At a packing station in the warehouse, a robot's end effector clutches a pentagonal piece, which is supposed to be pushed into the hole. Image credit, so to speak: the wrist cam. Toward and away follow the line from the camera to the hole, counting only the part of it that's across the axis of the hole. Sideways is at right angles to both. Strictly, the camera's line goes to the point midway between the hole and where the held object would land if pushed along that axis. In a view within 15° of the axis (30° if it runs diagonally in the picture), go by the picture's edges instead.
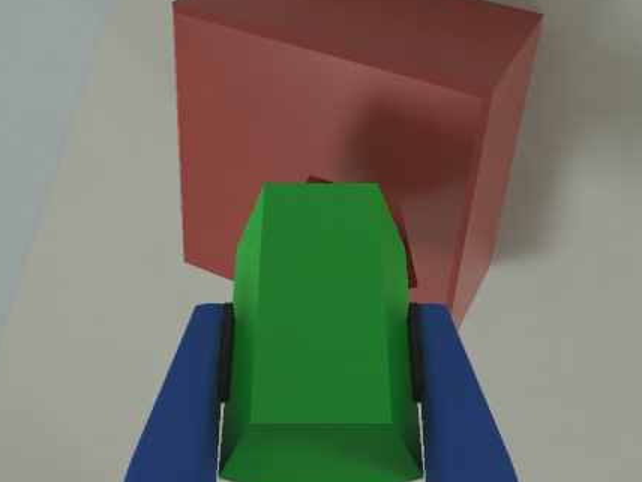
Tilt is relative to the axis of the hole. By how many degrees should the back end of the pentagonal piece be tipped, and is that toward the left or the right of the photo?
30°, toward the left.
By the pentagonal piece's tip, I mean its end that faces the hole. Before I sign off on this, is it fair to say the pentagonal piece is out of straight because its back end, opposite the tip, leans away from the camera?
Yes
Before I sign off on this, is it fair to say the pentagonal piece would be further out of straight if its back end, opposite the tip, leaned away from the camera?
Yes
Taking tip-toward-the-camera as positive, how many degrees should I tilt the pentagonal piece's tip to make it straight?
-2 degrees
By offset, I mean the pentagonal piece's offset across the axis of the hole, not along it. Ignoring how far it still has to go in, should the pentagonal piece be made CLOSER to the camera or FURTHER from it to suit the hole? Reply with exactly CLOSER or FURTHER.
FURTHER
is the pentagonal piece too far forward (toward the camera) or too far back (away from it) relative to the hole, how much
too far forward, 15 mm
